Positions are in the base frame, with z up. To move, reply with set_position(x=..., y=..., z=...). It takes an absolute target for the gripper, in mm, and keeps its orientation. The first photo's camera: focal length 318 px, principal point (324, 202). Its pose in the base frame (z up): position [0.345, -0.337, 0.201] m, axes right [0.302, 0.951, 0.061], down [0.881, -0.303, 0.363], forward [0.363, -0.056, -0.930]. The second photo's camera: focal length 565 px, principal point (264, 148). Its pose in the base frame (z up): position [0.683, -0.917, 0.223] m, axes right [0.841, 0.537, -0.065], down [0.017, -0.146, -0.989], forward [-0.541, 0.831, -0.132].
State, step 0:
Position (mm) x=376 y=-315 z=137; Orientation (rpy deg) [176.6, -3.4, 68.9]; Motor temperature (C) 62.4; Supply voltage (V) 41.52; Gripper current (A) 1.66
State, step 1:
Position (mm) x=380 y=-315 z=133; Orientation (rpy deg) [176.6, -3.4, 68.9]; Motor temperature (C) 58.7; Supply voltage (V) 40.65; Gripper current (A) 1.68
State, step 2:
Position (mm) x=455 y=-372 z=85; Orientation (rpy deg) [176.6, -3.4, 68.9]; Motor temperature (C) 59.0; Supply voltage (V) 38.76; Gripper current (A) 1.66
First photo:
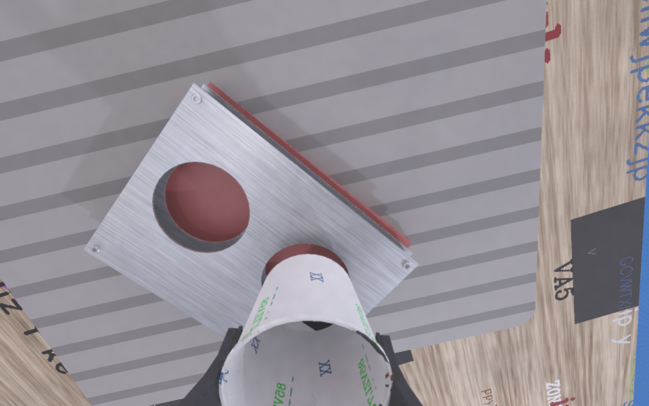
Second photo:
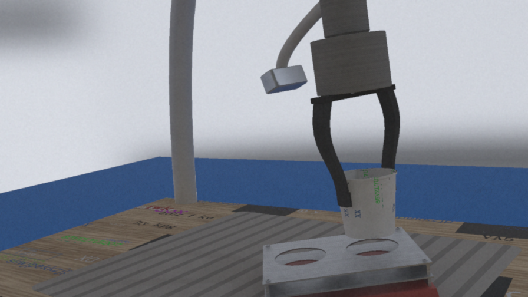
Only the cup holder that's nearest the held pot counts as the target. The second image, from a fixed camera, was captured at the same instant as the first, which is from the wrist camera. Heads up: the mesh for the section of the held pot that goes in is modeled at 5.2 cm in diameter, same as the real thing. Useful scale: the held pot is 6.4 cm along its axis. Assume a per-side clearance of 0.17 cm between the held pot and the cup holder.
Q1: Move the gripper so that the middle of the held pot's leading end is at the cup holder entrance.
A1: set_position(x=457, y=-374, z=70)
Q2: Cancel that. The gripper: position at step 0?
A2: x=376 y=-315 z=137
